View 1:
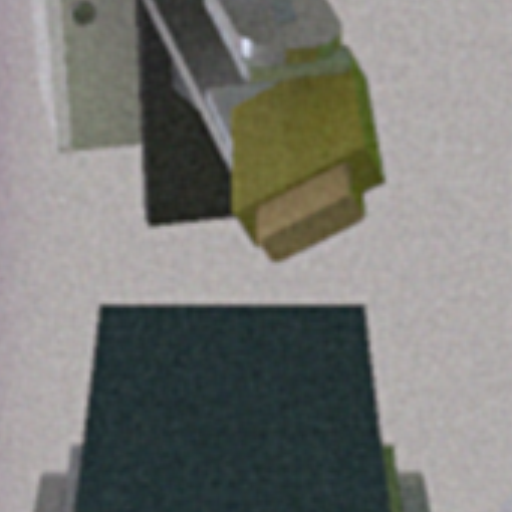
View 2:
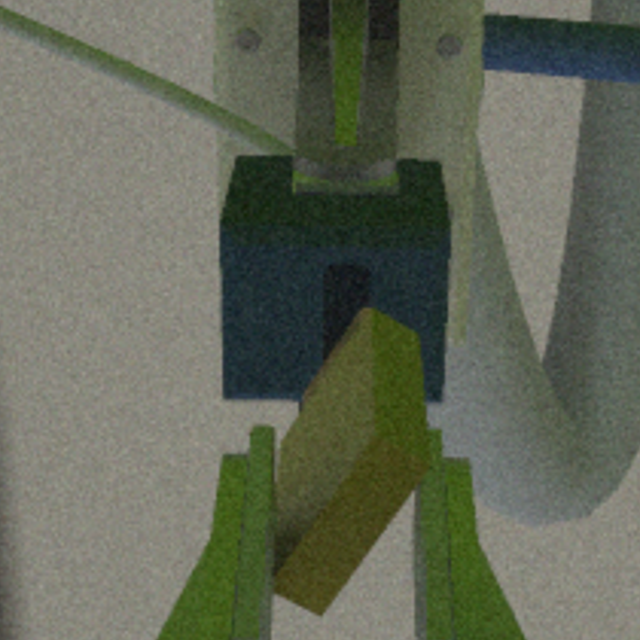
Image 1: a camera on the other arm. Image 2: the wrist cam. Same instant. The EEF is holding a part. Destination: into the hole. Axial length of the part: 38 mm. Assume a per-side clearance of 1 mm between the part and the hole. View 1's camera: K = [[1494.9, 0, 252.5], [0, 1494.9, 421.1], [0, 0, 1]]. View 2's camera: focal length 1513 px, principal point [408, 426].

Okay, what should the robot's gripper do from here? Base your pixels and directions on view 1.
Twist the part 31 degrees counterclockwise, as seen from its tail end. Move the part 9.4 mm left. Then push it straight in.
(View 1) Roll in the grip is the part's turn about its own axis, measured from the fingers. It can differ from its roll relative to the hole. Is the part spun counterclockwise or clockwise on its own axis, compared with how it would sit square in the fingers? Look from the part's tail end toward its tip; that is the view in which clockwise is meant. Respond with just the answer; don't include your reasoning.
Clockwise
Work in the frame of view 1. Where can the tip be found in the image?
[312, 230]
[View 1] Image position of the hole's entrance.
[238, 402]
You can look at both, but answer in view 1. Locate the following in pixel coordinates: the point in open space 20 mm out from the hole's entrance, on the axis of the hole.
[238, 299]
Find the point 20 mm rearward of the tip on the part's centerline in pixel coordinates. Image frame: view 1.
[304, 153]
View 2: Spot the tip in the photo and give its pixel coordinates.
[348, 359]
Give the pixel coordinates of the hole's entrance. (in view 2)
[346, 318]
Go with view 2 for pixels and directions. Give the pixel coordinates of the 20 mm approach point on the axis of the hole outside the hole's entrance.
[344, 378]
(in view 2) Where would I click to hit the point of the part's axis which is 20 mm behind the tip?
[348, 439]
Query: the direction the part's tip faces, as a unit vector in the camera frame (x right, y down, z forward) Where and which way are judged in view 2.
[-0.03, -0.46, 0.89]
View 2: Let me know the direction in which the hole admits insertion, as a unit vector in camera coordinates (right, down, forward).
[-0.03, -0.45, 0.89]
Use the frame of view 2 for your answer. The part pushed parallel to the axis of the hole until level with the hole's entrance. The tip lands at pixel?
[350, 255]
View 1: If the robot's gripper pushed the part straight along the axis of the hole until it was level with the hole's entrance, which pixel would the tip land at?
[325, 399]
